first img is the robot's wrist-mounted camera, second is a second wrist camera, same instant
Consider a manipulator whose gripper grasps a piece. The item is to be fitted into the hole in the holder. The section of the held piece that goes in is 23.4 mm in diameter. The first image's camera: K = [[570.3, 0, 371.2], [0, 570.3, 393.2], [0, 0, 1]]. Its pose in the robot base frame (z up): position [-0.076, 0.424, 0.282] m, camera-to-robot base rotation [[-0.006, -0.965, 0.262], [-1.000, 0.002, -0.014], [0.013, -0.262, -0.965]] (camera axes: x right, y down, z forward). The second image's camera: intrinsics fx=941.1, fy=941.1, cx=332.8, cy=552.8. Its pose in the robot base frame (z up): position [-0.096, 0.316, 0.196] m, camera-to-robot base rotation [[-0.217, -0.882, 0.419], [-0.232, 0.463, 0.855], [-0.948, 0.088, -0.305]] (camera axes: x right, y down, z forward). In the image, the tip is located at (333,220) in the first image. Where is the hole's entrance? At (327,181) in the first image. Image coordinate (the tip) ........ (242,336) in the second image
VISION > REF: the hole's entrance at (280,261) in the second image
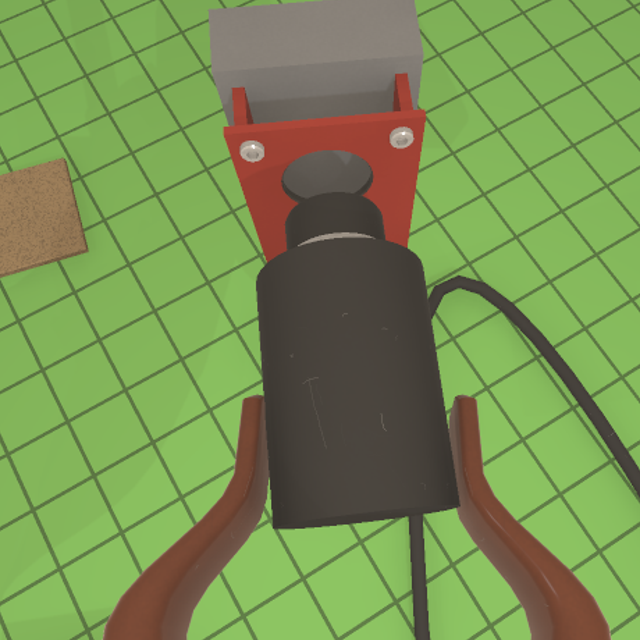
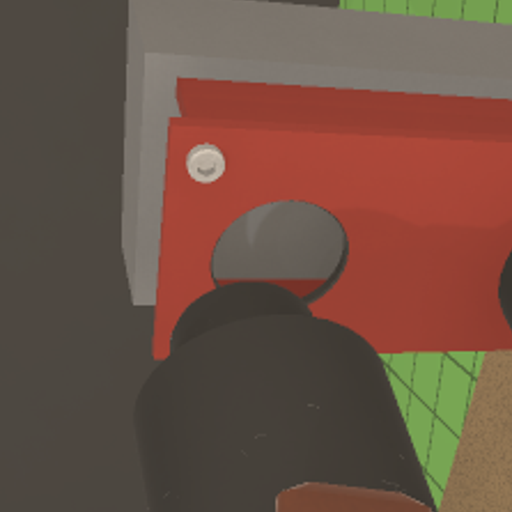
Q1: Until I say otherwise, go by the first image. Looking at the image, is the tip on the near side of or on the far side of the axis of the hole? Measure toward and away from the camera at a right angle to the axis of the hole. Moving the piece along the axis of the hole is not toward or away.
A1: Near side
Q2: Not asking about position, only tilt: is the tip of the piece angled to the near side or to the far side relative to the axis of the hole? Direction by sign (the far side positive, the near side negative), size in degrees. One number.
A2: 0
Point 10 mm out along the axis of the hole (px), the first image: (331,214)
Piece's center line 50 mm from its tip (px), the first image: (356,424)
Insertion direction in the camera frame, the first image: [-0.12, -0.96, 0.26]
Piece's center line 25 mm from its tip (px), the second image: (275,458)
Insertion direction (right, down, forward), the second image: [-0.24, -0.82, 0.51]
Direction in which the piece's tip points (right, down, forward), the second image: [-0.24, -0.82, 0.51]
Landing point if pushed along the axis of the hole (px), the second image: (221,259)
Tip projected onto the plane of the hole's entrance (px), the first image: (326,155)
